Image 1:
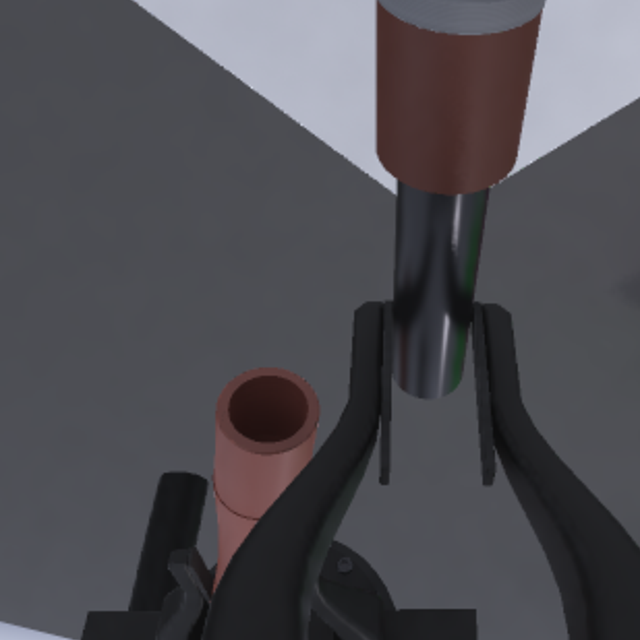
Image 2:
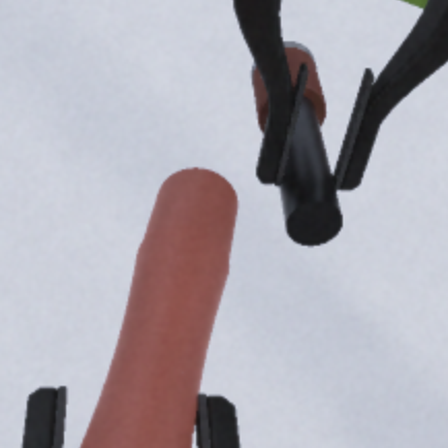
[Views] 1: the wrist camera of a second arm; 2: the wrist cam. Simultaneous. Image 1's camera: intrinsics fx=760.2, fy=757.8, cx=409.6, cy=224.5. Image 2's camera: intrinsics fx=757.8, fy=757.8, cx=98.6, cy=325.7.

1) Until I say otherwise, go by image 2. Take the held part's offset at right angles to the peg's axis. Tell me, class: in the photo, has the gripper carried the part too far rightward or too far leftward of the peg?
It has carried it too far leftward.
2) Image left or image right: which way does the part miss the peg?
Image left
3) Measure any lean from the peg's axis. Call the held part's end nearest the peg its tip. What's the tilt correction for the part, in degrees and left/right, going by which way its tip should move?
8° left
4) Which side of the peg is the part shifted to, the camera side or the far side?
The camera side, 13 mm.
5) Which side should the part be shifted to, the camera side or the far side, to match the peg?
The far side, 13 mm.
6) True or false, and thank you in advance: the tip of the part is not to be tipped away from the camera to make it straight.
True
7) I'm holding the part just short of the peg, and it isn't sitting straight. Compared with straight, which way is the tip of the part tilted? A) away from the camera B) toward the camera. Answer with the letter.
A
